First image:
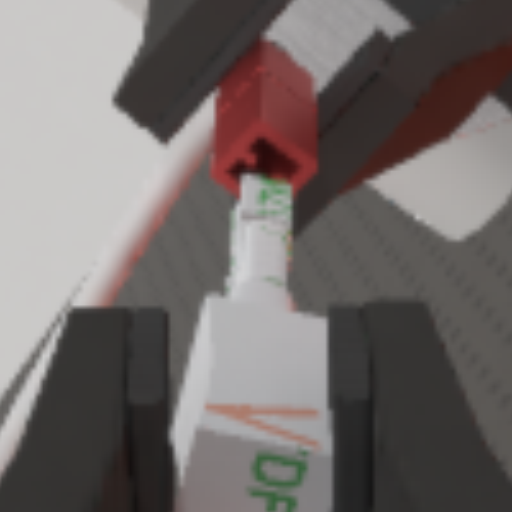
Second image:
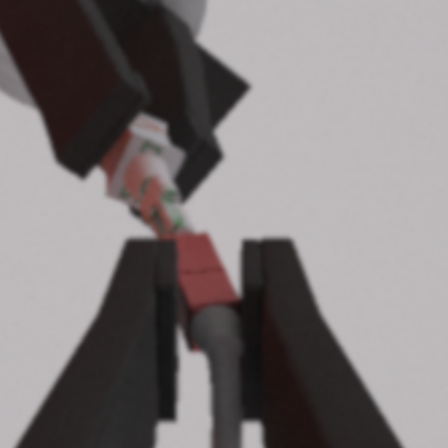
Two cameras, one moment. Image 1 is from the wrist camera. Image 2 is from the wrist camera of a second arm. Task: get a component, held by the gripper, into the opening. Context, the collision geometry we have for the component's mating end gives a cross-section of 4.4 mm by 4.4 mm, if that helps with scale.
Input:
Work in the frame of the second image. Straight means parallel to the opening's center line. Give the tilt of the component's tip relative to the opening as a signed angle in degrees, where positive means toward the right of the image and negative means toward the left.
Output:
+2°
